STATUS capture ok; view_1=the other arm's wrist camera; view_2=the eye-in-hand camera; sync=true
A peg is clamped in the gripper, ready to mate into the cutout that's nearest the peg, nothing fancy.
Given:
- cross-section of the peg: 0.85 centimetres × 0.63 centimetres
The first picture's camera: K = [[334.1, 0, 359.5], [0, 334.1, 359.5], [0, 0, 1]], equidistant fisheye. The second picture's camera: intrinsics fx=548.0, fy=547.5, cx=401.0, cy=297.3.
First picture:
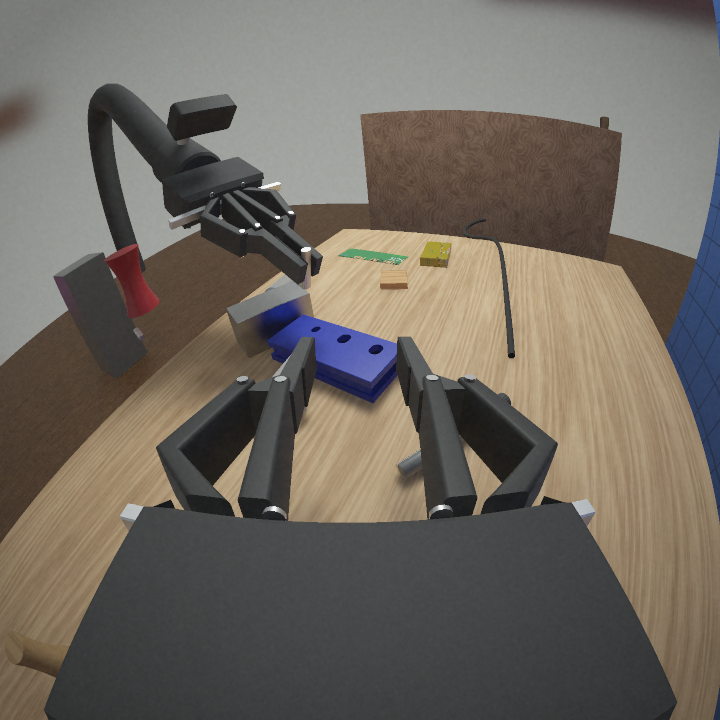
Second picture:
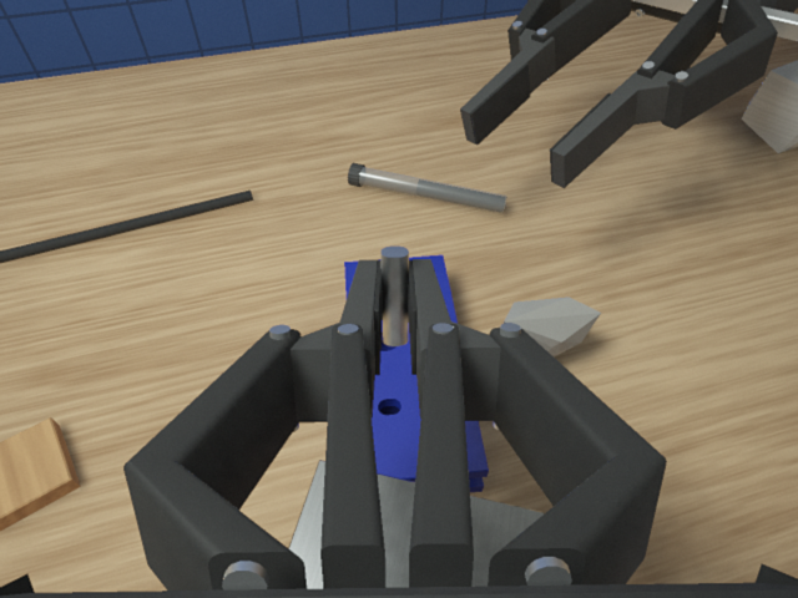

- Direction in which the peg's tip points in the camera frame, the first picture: [-0.09, 0.67, 0.73]
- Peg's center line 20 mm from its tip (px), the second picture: [395, 292]
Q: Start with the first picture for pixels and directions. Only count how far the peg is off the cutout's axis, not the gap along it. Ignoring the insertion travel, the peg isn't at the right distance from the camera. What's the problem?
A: It's too close to the camera.
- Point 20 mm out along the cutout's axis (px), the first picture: [312, 310]
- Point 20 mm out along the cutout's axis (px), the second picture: [388, 380]
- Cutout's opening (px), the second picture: [389, 406]
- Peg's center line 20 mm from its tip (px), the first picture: [306, 266]
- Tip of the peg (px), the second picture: [395, 339]
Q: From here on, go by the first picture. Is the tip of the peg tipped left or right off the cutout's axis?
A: Left
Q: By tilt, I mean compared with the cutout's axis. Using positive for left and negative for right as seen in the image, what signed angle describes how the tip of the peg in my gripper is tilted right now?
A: 8°
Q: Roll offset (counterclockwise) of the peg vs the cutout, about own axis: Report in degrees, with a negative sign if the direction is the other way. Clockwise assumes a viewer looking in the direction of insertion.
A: -5
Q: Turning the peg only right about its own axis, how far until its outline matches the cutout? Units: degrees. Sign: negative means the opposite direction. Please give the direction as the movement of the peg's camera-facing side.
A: 5
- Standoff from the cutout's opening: 44.0 mm
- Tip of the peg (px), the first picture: [306, 286]
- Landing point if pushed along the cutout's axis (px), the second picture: [396, 403]
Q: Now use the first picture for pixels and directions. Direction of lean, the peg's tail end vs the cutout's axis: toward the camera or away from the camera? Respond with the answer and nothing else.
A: Toward
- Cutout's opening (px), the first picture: [315, 329]
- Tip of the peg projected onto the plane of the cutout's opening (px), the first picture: [314, 331]
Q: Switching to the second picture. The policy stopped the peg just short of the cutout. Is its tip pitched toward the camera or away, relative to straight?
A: Its tip is pitched toward the camera.
